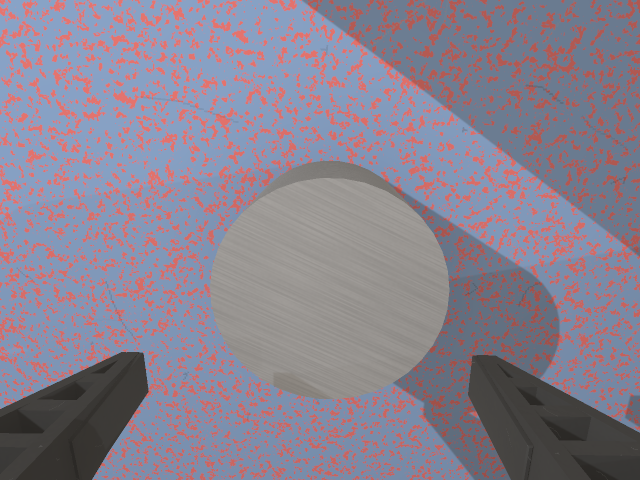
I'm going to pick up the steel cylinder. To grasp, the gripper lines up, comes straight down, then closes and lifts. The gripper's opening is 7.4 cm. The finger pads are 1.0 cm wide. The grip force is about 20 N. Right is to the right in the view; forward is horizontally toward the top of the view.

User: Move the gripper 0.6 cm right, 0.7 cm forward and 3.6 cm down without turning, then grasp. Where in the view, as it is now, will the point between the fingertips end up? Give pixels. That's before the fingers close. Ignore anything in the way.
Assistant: [332, 285]

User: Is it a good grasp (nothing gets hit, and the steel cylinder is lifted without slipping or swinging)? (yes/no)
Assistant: yes

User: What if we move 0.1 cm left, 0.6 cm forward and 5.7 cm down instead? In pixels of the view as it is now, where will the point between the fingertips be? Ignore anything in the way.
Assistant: [311, 264]

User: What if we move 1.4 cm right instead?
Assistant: [370, 374]
